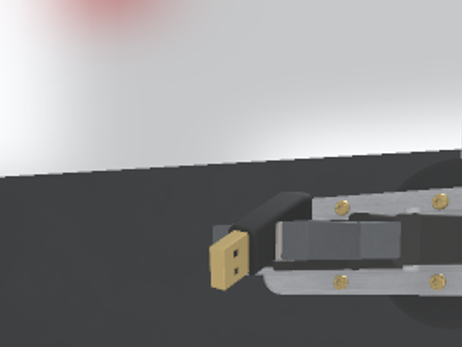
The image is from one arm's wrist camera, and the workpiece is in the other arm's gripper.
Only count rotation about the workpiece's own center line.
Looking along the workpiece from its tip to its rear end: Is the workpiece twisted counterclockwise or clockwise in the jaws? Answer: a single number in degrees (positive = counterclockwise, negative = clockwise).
-14
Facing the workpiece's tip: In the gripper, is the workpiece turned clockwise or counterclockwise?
clockwise
